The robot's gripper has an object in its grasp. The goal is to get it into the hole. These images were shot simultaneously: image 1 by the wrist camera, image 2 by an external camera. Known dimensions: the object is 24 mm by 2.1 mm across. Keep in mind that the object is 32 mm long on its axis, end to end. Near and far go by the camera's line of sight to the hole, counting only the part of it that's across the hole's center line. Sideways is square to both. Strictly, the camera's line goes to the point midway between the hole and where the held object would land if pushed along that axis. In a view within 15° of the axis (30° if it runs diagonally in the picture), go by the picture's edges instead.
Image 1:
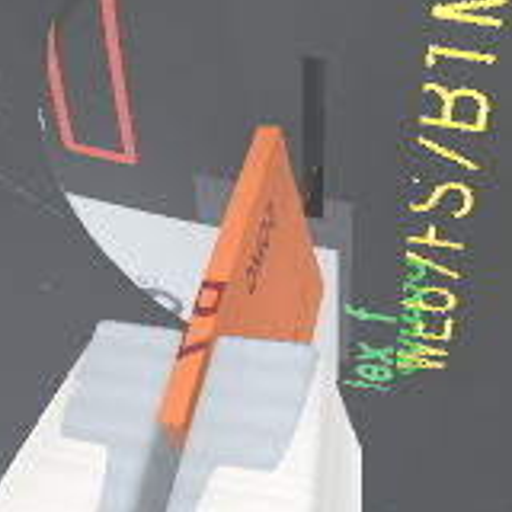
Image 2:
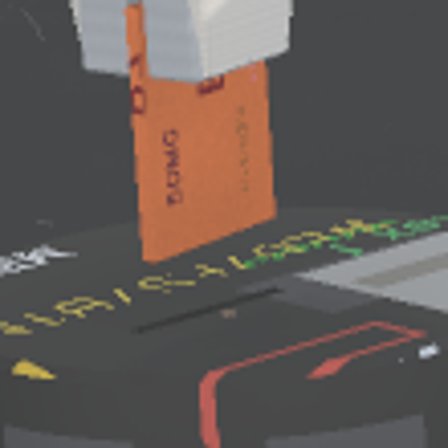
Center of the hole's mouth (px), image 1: (312,144)
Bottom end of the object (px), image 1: (294,211)
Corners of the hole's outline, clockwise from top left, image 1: (302,55), (325,60), (323,219), (302,215)
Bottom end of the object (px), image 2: (209,239)
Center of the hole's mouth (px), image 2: (207,310)
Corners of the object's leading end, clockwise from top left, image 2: (143,261), (262,216), (275,218), (156,263)
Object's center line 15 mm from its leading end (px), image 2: (201,122)
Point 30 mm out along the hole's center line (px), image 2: (191,75)
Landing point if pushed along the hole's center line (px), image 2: (214,308)
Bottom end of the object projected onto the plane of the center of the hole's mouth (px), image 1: (312,151)

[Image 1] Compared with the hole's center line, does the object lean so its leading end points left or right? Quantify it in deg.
0.0 degrees

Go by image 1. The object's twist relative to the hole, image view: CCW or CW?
CCW

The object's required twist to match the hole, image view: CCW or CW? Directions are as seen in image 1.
CW

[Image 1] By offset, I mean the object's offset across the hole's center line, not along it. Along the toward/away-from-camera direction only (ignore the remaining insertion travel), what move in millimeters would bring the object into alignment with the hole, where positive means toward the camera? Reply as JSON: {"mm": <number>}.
{"mm": 1.1}
